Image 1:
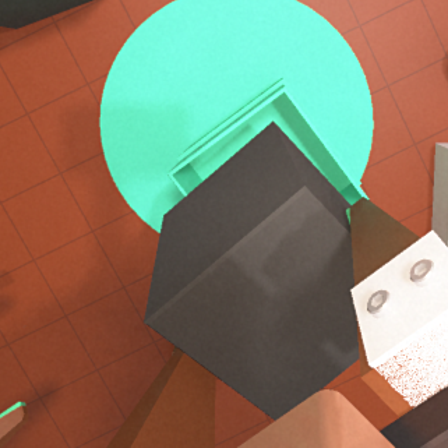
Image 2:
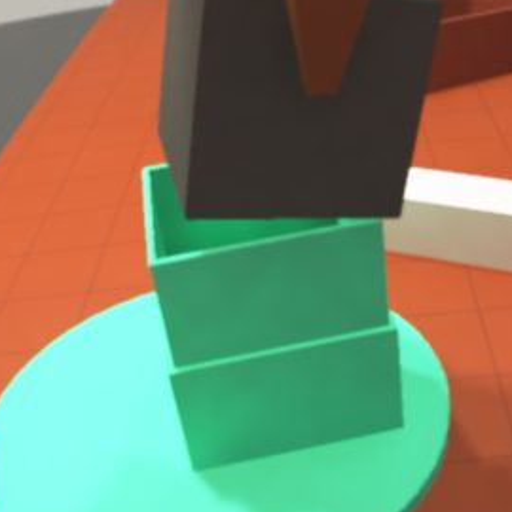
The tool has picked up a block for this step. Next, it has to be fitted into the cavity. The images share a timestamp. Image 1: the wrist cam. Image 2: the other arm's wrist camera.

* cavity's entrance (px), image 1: (270, 188)
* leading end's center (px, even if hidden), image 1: (265, 213)
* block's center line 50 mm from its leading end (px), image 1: (286, 297)
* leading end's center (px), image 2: (270, 174)
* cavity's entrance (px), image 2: (251, 191)
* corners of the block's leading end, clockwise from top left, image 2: (160, 136), (335, 139), (395, 219), (187, 220)
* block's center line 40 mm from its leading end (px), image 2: (289, 33)
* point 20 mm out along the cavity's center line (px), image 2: (241, 126)
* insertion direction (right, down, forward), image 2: [0.08, 0.80, 0.59]
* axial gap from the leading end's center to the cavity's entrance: 7.1 mm
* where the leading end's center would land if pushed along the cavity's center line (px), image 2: (273, 197)
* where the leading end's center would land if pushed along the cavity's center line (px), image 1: (265, 208)

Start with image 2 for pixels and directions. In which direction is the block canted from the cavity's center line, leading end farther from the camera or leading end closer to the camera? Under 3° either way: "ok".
ok

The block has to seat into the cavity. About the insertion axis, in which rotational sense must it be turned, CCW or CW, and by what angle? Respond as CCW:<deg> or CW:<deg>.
CW:5

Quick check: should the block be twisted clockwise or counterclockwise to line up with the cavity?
clockwise

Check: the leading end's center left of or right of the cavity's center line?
right

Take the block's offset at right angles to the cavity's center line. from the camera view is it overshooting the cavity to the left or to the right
to the right

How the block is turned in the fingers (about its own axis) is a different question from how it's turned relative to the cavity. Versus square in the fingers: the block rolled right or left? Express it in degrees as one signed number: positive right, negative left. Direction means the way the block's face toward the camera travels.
-1

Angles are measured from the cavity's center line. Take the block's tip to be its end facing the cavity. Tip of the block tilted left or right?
Left

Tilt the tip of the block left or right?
Right

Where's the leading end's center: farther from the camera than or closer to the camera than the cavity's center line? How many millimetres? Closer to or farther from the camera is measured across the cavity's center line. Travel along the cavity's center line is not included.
closer, 6.1 mm

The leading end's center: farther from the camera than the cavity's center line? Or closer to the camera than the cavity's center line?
closer
